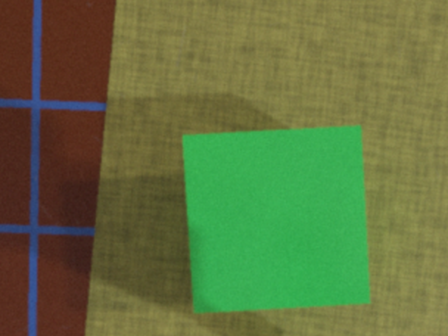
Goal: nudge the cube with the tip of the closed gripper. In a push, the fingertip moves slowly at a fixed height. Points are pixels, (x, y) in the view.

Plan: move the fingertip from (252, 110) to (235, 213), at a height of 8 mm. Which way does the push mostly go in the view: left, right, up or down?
down

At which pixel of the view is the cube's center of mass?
(282, 225)

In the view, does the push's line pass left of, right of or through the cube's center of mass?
Left of it

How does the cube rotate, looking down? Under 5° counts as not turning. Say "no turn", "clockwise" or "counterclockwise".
counterclockwise
